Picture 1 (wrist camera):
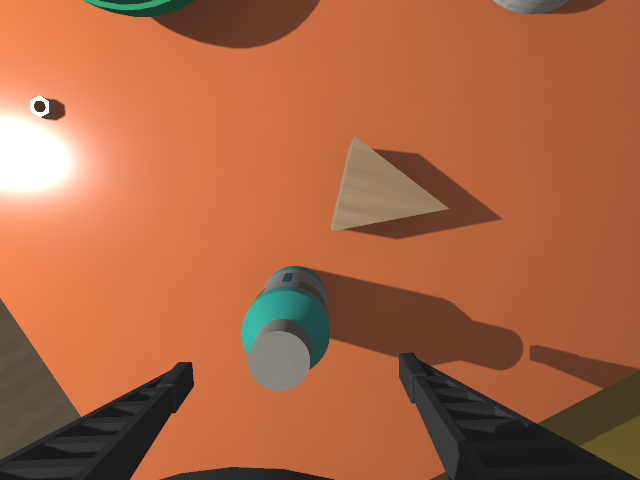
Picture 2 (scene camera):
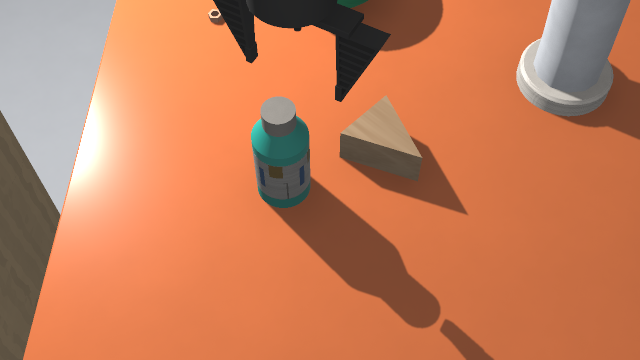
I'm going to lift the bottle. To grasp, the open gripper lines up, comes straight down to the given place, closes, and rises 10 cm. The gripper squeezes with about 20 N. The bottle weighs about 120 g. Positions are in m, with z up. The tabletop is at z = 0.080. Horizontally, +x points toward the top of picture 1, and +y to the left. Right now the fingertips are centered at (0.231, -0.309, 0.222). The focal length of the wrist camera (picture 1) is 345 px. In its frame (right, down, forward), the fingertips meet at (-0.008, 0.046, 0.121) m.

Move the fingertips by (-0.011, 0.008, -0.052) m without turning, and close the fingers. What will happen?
It's held firmly, and lifts cleanly.
